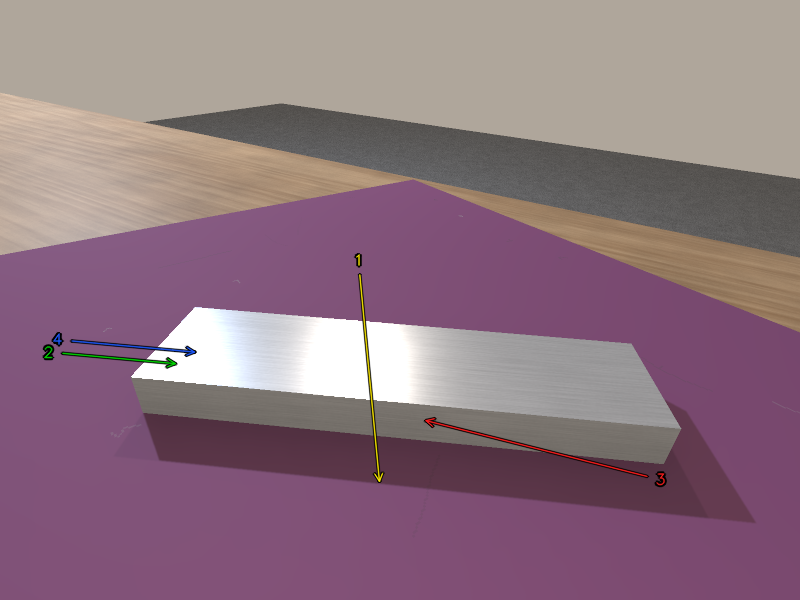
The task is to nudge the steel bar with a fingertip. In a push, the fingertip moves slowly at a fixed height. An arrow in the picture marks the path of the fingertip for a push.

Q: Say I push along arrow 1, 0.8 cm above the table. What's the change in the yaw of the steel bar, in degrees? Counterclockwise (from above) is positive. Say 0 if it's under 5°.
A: 51
